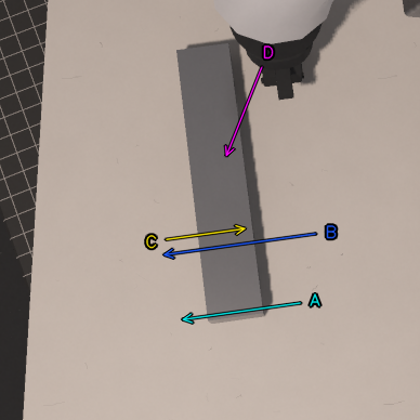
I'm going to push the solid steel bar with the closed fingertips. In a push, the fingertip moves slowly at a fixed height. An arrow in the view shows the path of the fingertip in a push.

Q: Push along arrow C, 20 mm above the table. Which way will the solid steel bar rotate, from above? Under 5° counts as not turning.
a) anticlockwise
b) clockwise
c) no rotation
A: a
